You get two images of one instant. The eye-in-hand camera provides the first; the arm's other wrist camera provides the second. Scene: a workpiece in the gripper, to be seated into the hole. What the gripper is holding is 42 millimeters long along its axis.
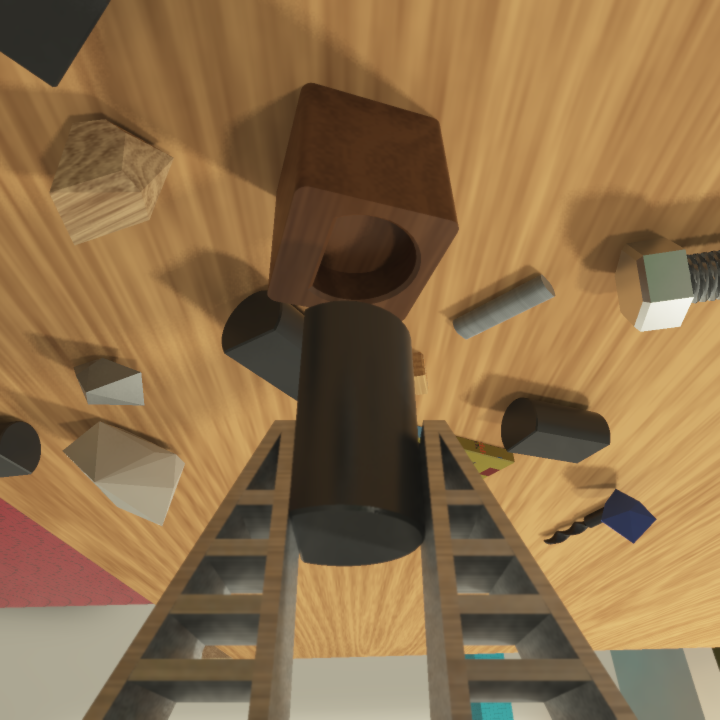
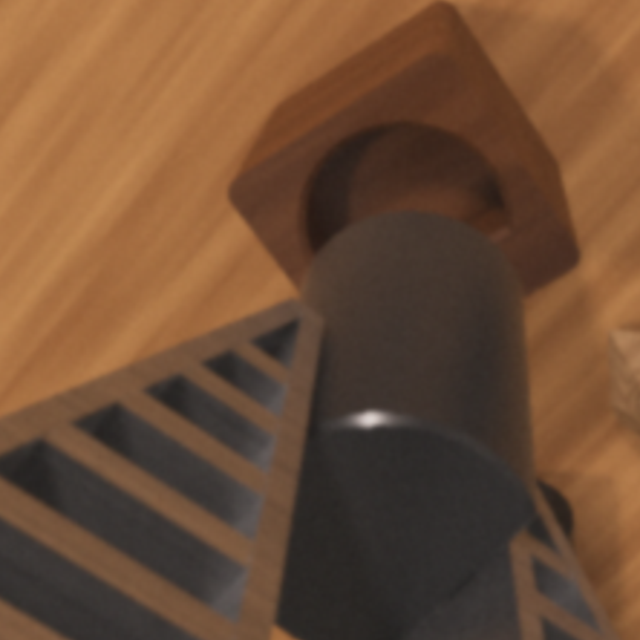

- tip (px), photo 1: x=346, y=343
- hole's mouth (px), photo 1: x=357, y=264
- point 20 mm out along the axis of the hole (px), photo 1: x=359, y=332
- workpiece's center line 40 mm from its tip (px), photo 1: x=342, y=531
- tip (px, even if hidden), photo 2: x=412, y=312
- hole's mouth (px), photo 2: x=405, y=225
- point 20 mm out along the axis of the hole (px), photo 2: x=397, y=285
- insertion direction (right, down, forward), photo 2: [0.02, -0.33, 0.94]
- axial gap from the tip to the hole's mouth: 23.1 mm
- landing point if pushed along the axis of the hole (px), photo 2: x=419, y=239
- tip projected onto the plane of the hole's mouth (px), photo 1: x=345, y=263
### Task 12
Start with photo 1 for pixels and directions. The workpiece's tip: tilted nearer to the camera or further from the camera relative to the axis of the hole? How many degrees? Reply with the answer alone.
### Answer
further, 3°
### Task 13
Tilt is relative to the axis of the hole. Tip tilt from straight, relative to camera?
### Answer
3° away from the camera.
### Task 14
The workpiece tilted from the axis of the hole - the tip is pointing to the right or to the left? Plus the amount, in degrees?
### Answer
right, 1°
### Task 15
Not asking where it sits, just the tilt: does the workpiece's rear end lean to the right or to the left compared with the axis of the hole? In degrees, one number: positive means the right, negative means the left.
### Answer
-1
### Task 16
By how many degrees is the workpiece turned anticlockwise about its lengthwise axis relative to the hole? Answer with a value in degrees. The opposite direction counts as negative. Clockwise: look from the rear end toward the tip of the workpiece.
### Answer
+18
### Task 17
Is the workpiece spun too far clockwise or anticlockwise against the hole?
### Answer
anticlockwise
